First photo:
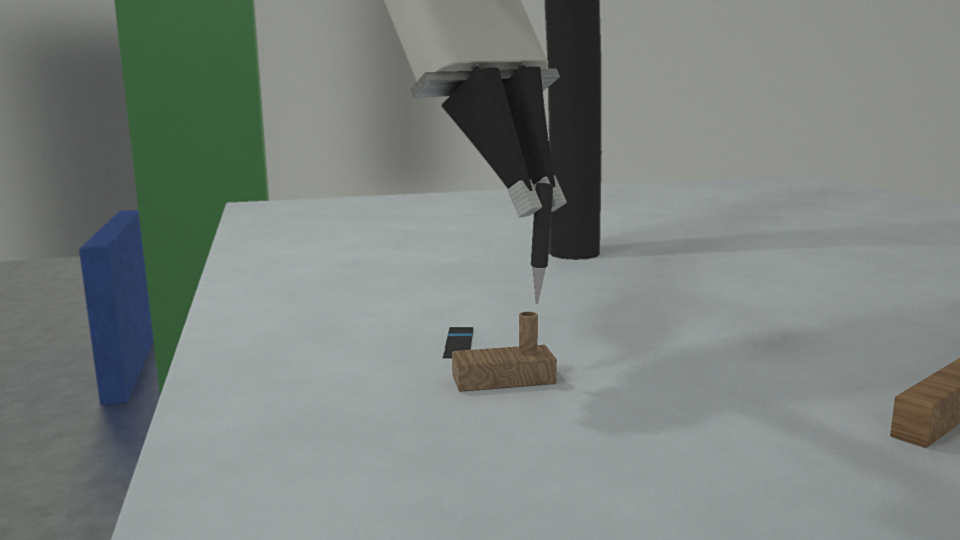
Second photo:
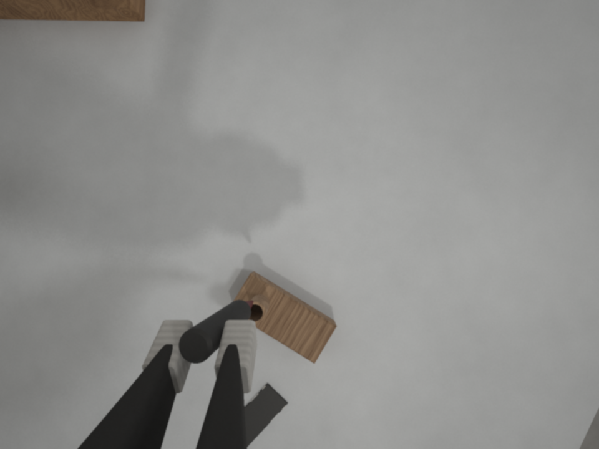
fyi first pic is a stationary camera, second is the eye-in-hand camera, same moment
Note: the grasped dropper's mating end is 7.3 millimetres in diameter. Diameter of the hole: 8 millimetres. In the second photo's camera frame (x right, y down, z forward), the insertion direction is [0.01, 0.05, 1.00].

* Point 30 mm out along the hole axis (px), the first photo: (528, 260)
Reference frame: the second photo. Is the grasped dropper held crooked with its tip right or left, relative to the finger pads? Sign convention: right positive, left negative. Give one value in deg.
6
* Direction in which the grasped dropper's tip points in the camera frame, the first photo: [-0.05, 0.98, 0.17]
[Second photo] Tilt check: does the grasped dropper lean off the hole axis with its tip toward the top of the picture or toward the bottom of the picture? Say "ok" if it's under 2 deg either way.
ok
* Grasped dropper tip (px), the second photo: (252, 301)
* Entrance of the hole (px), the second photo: (254, 312)
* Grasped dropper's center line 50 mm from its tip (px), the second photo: (213, 332)
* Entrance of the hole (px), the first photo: (528, 314)
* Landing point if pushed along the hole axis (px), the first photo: (536, 316)
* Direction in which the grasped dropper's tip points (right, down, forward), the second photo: [0.10, 0.04, 0.99]
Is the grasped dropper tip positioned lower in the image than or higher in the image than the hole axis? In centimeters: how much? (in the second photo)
Higher, 0.6 cm
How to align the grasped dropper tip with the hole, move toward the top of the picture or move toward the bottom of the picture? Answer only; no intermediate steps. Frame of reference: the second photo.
Down
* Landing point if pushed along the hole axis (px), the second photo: (254, 299)
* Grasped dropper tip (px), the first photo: (536, 303)
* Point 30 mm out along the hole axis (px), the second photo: (243, 328)
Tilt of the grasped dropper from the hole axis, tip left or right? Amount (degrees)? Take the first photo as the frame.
Left, 3 deg
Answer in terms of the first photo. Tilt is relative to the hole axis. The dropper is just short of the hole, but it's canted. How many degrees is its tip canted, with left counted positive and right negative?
+3°
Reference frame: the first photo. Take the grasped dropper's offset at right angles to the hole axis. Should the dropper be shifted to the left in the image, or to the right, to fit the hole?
It should be shifted to the left.
